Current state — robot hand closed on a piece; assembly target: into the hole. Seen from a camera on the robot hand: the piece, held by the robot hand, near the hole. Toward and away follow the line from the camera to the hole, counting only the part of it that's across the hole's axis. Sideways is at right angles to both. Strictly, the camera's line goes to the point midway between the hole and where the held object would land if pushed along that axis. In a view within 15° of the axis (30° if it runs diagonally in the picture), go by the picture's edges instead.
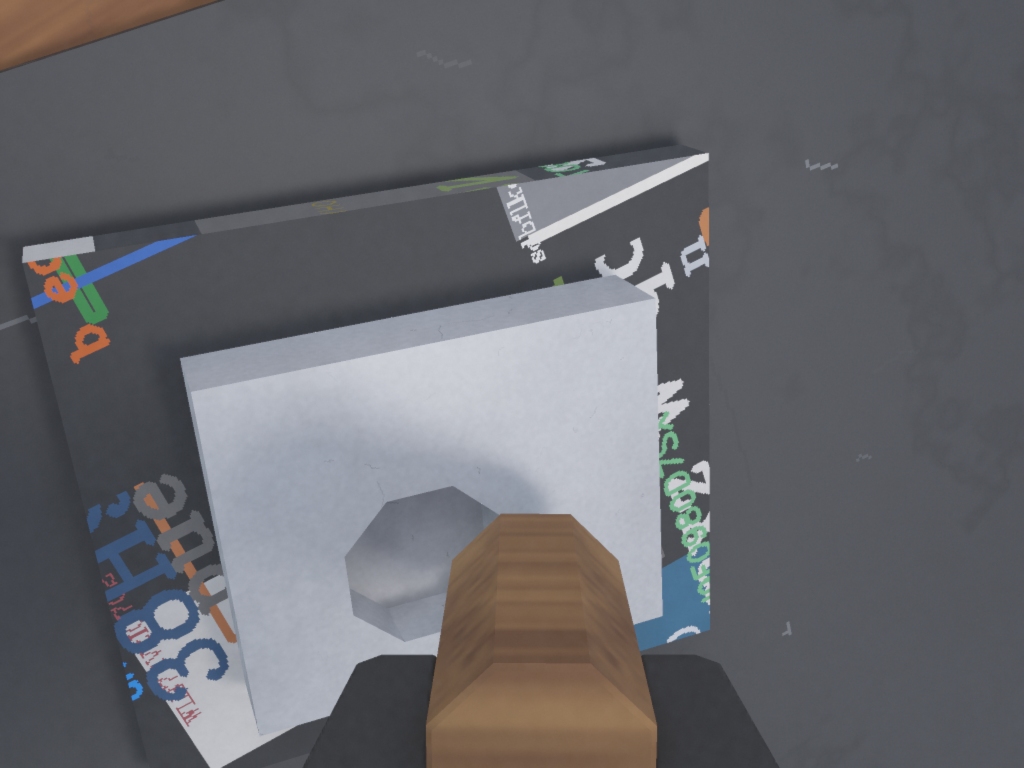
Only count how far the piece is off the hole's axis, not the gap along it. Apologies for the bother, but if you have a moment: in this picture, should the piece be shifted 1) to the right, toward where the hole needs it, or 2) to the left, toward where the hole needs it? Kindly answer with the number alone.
2

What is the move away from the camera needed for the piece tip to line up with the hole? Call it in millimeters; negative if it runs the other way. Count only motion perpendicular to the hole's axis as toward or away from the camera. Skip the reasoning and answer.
-4.6

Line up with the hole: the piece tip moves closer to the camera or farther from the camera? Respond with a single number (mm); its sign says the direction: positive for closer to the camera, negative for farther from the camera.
4.6

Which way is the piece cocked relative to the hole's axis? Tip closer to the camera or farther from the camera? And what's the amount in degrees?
18.8° farther

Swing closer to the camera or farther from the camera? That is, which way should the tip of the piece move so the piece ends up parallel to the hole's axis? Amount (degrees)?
18.8° closer

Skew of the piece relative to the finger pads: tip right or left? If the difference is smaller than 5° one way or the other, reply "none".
none

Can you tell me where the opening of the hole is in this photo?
(428, 565)

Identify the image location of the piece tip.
(535, 590)

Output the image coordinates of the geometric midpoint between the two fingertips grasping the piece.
(538, 666)

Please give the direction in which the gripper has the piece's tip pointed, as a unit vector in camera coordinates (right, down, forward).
[0.01, -0.22, 0.98]

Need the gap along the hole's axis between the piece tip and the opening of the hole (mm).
9.6

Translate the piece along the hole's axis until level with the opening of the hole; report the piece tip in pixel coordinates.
(505, 550)

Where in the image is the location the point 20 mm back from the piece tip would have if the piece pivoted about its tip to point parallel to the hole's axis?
(612, 693)
